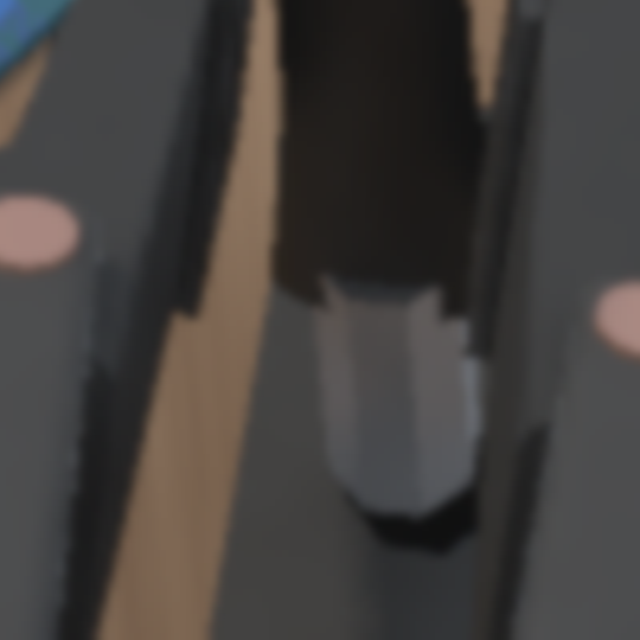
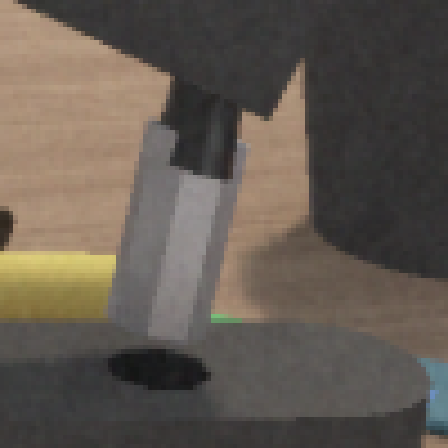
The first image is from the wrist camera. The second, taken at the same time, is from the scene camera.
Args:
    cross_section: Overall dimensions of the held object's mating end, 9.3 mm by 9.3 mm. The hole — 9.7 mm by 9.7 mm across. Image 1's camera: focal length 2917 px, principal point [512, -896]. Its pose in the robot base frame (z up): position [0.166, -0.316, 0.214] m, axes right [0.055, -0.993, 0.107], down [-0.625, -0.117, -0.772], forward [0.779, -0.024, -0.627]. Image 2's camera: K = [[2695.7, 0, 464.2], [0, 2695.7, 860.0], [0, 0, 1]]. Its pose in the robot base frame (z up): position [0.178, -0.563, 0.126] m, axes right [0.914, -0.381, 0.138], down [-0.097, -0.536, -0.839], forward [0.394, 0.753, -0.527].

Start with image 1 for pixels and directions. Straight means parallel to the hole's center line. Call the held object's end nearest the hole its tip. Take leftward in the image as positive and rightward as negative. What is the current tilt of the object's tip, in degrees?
-9.5°

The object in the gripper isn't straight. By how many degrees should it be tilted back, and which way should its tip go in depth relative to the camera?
10.5°, tip away from the camera

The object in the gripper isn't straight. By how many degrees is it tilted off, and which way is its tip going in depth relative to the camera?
10.5°, tip toward the camera

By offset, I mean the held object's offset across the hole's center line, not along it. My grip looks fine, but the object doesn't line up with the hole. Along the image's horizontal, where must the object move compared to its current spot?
To the right of it.

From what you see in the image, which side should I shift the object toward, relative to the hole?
The right
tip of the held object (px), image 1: [405, 452]
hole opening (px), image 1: [423, 475]
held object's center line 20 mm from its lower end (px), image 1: [389, 234]
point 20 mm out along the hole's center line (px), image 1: [451, 320]
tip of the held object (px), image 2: [154, 329]
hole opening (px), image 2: [158, 368]
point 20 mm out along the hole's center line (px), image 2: [174, 169]
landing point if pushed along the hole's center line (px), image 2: [151, 362]
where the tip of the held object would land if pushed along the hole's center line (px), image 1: [400, 476]
